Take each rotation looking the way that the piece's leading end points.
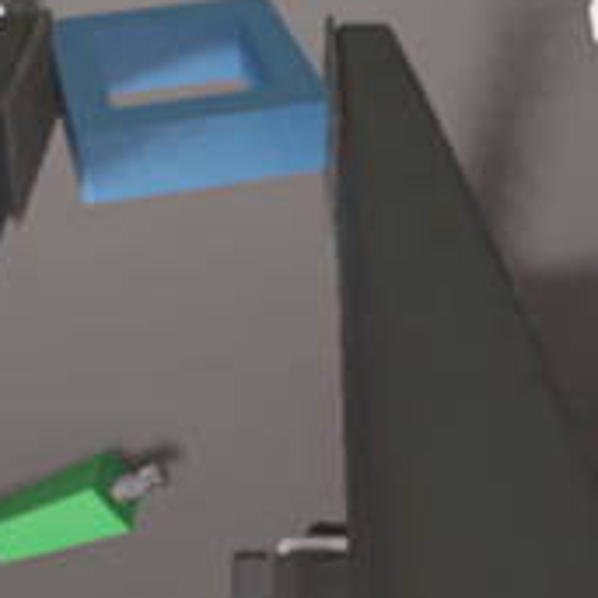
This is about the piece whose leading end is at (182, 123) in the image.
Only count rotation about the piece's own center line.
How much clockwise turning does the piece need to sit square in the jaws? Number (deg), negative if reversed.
17
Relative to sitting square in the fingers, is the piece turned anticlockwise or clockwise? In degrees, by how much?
anticlockwise, 17°
